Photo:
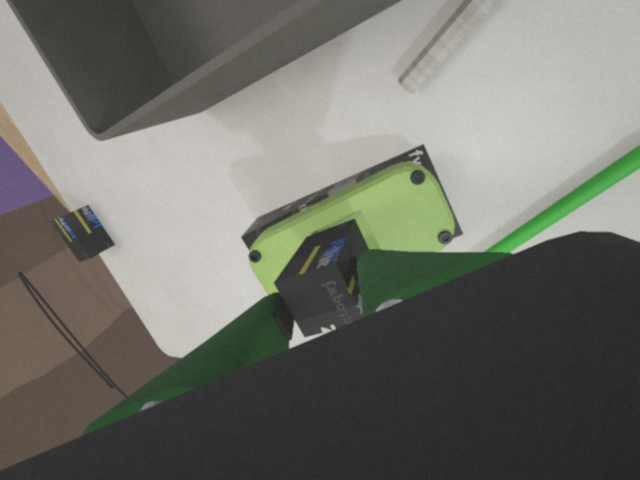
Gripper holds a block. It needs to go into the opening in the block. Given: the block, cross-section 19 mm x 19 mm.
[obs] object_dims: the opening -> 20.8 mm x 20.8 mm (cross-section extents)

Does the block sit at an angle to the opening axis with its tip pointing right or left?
right

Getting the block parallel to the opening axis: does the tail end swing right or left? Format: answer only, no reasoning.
right

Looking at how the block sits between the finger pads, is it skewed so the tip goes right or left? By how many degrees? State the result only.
right, 15.3°

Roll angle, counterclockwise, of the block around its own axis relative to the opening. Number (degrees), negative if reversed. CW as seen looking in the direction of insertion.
-2.7

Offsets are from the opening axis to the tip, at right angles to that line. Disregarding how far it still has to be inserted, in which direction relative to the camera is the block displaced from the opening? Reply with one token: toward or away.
toward

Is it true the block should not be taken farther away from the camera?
No

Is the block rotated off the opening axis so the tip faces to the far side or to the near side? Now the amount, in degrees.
near side, 4.1°

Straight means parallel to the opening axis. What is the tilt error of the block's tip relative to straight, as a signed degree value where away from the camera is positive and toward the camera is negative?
-4.1°

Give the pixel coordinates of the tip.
(341, 251)

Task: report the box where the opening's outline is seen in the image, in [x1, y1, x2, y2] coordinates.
[310, 209, 385, 278]

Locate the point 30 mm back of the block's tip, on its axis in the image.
(321, 297)

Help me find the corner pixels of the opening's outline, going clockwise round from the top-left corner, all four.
(310, 233), (360, 209), (385, 257), (336, 278)

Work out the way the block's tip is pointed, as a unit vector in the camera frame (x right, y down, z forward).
[0.24, -0.39, 0.89]

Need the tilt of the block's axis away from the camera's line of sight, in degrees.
27.6°

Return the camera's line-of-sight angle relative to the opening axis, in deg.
21.5°

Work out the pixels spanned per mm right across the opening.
2.7

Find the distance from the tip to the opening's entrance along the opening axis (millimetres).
8.8 mm

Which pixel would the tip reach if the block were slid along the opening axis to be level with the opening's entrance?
(342, 242)
